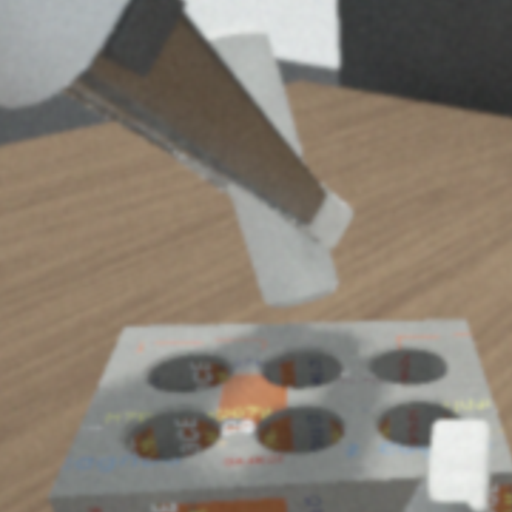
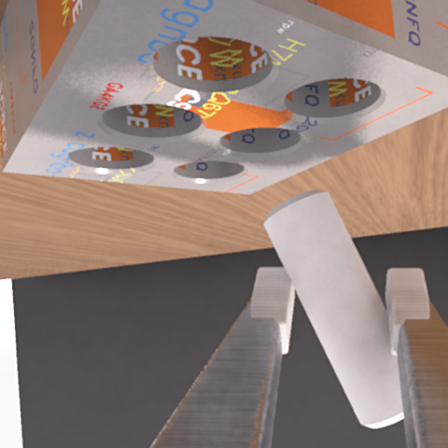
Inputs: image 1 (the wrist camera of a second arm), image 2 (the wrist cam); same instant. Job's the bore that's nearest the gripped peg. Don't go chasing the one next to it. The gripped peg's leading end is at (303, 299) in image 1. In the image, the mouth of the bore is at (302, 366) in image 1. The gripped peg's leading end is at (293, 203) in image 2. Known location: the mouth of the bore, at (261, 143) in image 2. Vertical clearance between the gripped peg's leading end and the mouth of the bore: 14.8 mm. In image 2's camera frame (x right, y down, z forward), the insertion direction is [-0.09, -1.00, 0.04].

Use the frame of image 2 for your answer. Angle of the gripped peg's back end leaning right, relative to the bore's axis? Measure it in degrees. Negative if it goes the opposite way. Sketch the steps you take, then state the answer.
Leading end at (293, 203)
50 mm back along its center line: (374, 369)
If it were straight, that would be at (310, 387)
The difference has a component of 65.4 px right
At about 3.69 px/mm, that's 65.4 / 3.69 = 17.7 mm
Its back end leans asin(17.7 / 50) = 21° that way, so its leading end points left
=> 21
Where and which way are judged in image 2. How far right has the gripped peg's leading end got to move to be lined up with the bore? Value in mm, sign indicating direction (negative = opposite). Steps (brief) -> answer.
Leading end at (293, 203), bore at (261, 143)
Gap along the axis ≈ 14.8 mm
Pushed straight in, it lands at (288, 150)
Its miss has a component of 26.9 px right
Scale that way ≈ 3.76 px/mm
Offset = 26.9 / 3.76 = 7.2 mm
=> -7.2
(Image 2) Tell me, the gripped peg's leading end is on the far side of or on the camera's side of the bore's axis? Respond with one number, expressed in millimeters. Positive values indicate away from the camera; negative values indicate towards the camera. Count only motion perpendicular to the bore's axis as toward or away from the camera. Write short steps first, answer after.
Image 2: leading end at (293, 203), bore at (261, 143)
Image 1: leading end at (303, 299), bore at (302, 366)
Let g be the gap along the axis, d the offset away from image 2's camera, and s the offset to the right in image 2
s ≈ 7.2 mm
In image 2 it looks 16.1 mm out along the axis: 0.95 g + 0.32 d - 0.01 s = 16.1
In image 1 it looks 1.8 mm across the axis (right is positive): 0.84 d - 0.54 s = 1.8
Solving: g = 14.7 mm, d = 6.8 mm
=> 6.8
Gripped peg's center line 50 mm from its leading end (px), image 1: (242, 95)
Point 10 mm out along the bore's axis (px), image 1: (299, 332)
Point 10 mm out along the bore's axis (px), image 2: (264, 181)
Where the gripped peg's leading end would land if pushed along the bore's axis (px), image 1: (308, 349)
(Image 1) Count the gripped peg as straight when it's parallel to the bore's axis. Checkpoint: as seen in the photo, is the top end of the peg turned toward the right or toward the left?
left
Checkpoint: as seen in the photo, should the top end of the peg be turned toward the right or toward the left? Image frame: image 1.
right
